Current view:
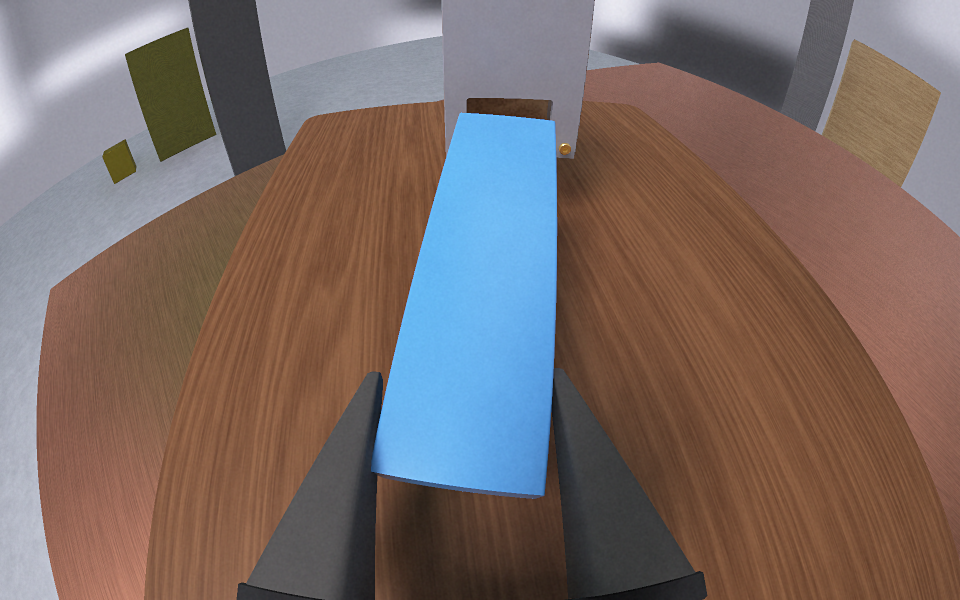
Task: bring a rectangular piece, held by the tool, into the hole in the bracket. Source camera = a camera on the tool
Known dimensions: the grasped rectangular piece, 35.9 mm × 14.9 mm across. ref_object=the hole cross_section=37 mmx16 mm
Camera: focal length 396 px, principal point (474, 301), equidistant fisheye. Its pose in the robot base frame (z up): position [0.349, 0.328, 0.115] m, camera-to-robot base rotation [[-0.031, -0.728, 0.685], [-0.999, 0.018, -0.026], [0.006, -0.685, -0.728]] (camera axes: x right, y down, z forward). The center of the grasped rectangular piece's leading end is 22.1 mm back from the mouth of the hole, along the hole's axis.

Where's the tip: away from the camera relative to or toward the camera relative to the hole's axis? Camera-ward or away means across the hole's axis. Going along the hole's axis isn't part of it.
toward
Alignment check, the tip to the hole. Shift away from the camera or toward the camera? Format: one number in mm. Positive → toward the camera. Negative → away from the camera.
-2.1
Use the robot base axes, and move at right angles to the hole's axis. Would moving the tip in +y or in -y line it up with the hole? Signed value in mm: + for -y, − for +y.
3.7
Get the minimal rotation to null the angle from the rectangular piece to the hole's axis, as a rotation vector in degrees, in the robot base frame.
[0, 12, 9]
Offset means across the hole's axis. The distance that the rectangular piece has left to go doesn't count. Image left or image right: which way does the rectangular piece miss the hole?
Image left
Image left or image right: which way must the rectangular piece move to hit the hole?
Image right
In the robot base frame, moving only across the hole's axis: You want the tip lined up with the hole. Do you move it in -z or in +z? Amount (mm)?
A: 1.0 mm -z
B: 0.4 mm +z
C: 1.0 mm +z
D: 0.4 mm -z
A
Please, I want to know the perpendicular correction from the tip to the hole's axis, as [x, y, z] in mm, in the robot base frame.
[0.0, -3.7, -1.0]
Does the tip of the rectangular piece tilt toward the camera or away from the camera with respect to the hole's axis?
toward
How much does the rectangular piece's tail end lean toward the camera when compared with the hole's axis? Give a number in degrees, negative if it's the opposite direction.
-9.1
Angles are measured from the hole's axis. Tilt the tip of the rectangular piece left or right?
Left
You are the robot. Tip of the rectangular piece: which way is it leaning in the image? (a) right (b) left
a
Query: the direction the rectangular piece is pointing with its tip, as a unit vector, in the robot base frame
[0.96, -0.16, 0.21]
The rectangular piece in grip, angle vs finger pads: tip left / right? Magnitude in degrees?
right, 9.1°
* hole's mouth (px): (509, 115)
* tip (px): (506, 132)
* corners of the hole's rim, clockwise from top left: (466, 98), (553, 100), (549, 133), (466, 131)
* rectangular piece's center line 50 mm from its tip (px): (493, 227)
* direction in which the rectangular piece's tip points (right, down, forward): [0.13, -0.85, 0.51]
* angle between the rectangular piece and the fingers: 15.4°
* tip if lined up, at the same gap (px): (515, 134)
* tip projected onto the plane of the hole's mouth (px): (501, 113)
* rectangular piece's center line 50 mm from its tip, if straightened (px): (523, 199)
